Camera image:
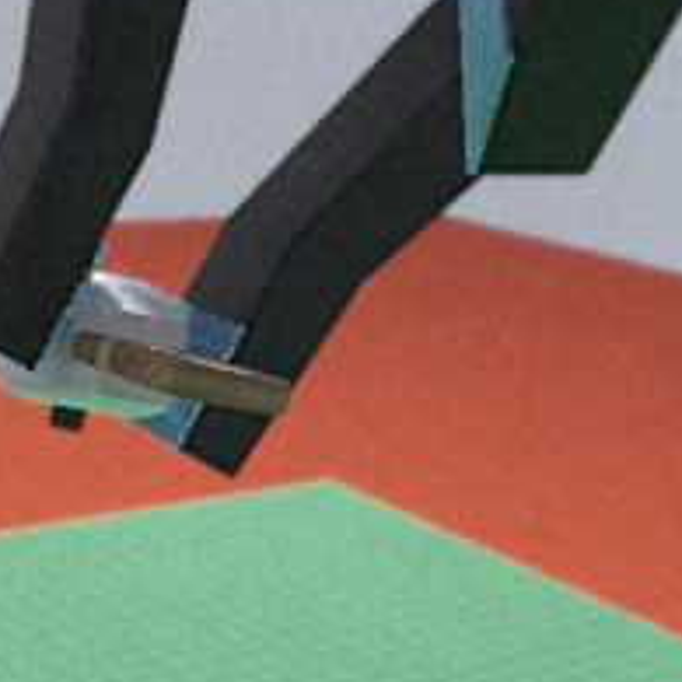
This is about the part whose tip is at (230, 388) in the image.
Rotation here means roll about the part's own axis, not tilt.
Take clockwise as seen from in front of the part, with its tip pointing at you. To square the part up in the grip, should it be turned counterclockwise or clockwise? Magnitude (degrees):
Clockwise, 16.9°
